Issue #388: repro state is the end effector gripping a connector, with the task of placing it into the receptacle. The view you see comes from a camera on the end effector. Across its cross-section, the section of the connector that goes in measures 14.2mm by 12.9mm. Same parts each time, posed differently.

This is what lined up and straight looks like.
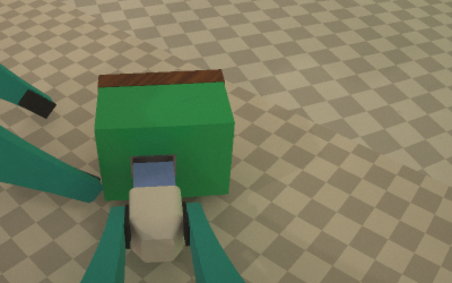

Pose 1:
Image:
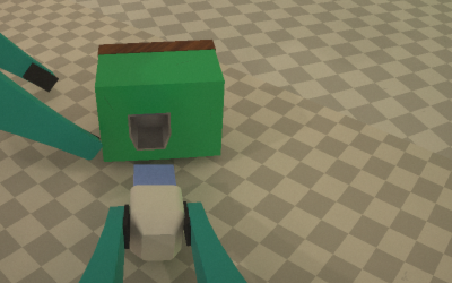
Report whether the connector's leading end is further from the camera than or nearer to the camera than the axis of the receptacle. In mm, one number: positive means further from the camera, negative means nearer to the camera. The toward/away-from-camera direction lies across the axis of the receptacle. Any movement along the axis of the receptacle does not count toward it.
6

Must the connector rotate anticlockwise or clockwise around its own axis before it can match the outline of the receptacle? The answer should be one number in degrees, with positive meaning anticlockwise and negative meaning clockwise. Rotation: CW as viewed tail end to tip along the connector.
5

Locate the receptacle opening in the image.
(150, 132)
